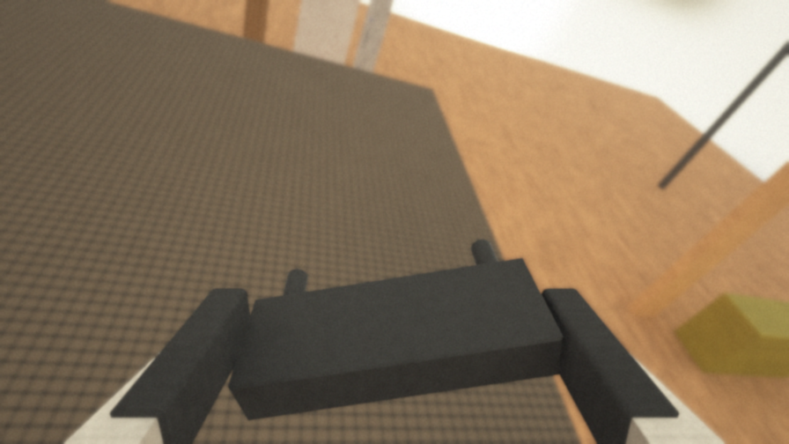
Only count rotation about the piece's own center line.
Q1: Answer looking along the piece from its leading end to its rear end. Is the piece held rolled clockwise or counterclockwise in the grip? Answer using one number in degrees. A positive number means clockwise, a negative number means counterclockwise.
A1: 9
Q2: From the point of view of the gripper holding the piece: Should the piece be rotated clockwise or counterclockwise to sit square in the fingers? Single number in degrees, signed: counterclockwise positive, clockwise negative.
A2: -9
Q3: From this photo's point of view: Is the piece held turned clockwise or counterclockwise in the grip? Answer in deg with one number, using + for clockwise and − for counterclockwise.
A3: -9
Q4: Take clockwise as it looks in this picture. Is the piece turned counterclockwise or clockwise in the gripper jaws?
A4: Counterclockwise
